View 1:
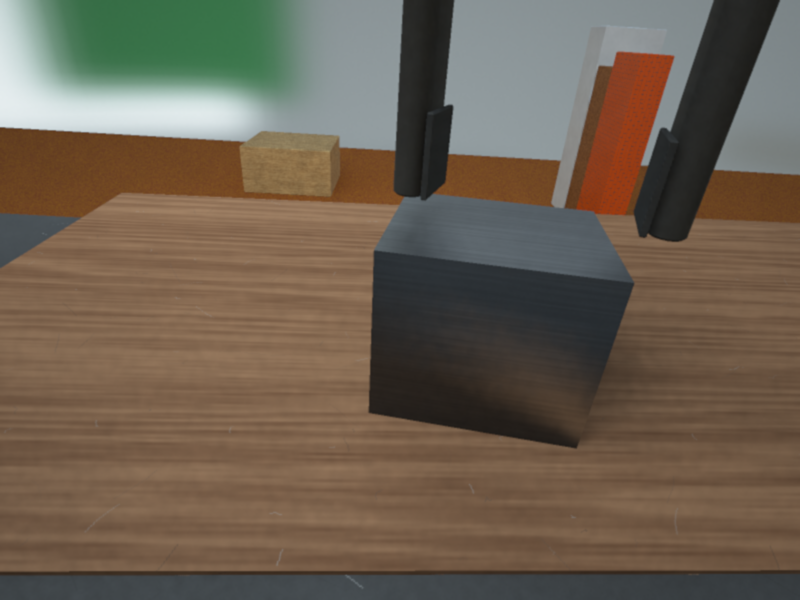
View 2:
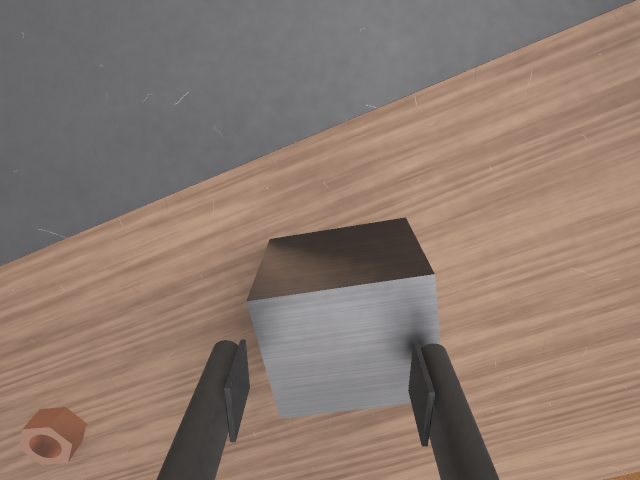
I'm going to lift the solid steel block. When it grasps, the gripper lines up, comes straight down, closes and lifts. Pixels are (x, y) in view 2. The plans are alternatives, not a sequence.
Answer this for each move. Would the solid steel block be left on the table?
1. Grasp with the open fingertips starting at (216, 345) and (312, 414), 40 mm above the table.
Yes
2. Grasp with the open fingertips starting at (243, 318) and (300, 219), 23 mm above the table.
Yes
